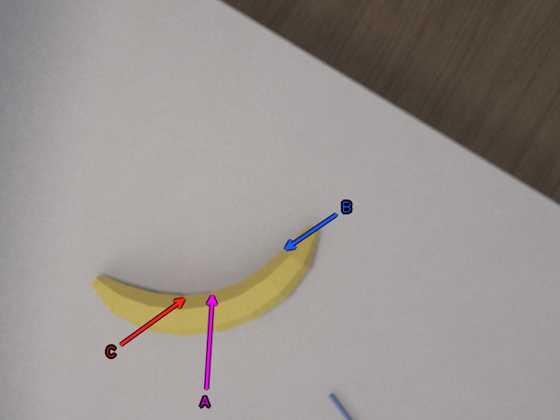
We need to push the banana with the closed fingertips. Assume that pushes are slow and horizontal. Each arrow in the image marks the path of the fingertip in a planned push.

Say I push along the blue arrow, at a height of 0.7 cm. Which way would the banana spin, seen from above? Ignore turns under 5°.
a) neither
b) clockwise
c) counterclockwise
a
